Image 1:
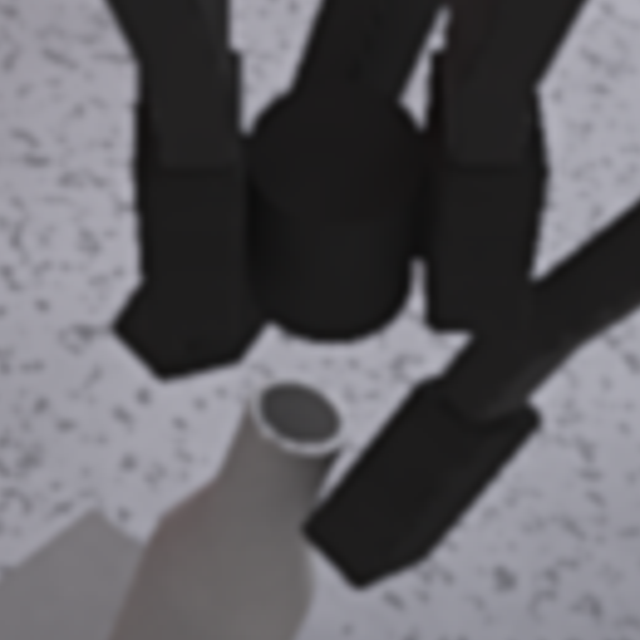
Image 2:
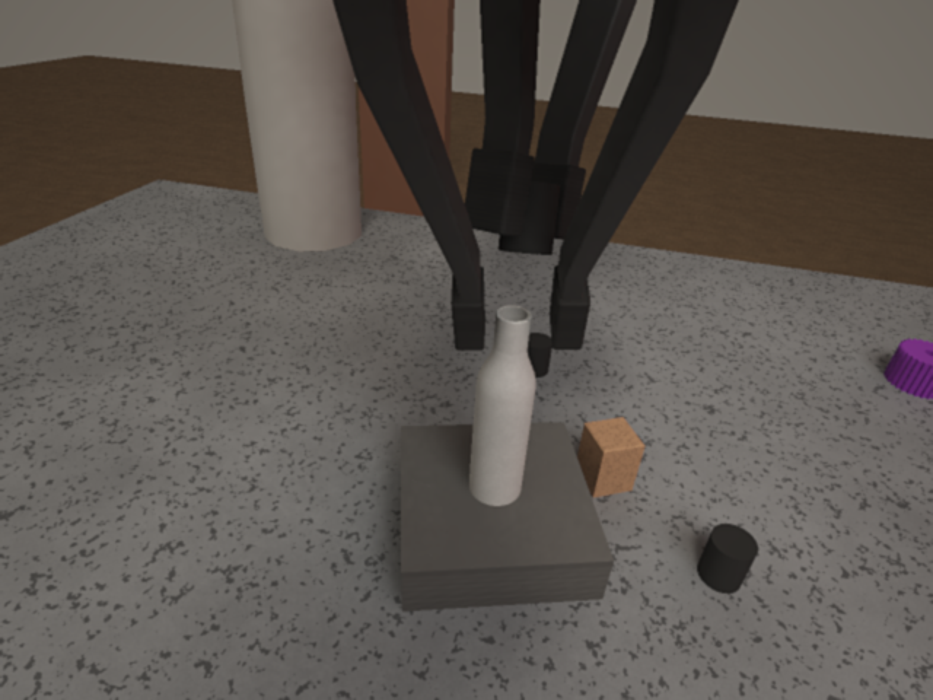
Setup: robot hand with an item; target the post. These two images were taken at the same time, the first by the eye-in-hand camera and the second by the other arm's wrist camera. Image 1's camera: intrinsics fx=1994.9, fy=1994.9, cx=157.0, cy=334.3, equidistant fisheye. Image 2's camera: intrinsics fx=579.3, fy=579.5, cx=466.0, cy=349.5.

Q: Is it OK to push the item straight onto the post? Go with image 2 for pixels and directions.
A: No. Swing the item's rear end 22° nearer to the camera, pivoting on its leading end. Move the item 0.0013 m to the left and 0.0026 m nearer to the camera. Then slide it straight on.
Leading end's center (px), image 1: (330, 276)
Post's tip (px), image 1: (299, 413)
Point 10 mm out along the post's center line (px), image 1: (331, 341)
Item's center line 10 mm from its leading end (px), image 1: (333, 211)
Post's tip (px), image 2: (513, 313)
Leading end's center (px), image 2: (525, 252)
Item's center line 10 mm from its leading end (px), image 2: (528, 216)
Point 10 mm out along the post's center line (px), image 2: (517, 283)
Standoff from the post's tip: 0.0184 m
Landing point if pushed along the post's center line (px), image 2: (518, 310)
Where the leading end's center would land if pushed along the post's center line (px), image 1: (272, 413)
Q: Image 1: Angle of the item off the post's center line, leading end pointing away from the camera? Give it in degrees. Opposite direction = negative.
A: 19
